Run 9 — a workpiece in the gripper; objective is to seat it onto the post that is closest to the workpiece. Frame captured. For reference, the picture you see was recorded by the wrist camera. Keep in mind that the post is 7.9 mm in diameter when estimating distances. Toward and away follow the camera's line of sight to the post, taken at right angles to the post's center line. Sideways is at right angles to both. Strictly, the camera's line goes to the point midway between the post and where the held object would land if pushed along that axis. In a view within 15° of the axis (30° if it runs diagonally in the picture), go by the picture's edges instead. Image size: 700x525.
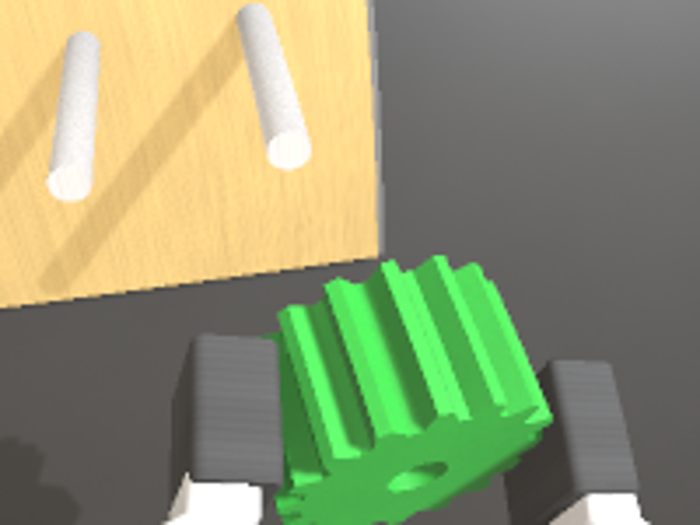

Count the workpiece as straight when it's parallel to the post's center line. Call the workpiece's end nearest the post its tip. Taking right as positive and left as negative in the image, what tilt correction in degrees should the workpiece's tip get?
6°
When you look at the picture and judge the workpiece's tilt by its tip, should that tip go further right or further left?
The tip should go further right.
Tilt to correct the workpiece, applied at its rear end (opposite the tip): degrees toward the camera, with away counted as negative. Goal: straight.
17°
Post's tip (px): (289, 150)
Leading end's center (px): (370, 339)
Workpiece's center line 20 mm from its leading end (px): (417, 474)
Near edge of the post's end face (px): (283, 132)
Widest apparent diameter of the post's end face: 45 px
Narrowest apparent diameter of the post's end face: 38 px
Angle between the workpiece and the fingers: 12°
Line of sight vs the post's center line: 34°
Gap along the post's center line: 46.4 mm
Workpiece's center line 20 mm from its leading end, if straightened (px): (398, 457)
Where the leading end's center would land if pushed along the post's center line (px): (318, 149)
